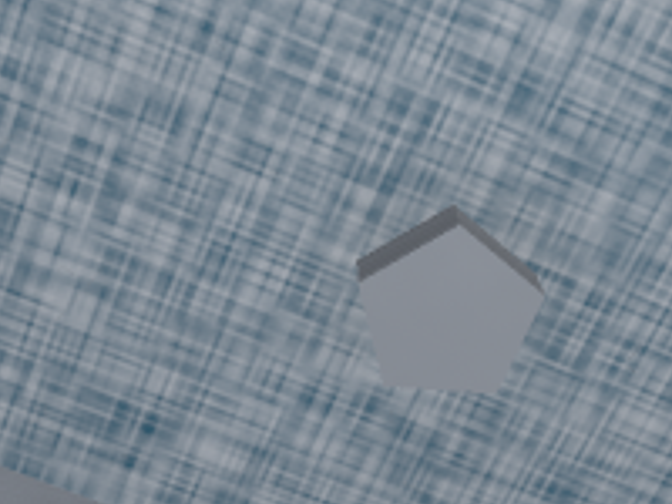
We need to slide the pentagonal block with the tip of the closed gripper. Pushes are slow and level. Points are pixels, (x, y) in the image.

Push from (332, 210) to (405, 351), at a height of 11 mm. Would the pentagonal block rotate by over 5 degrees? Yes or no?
Yes
